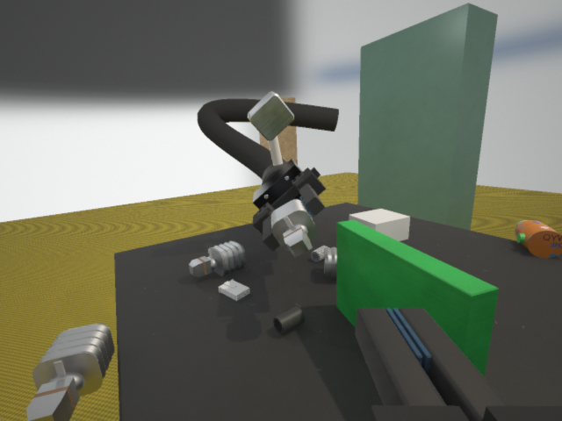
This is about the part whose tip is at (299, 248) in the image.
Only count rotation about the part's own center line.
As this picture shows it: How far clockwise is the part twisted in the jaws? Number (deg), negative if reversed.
+11
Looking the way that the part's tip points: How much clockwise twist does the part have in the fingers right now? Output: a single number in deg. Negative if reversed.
-11
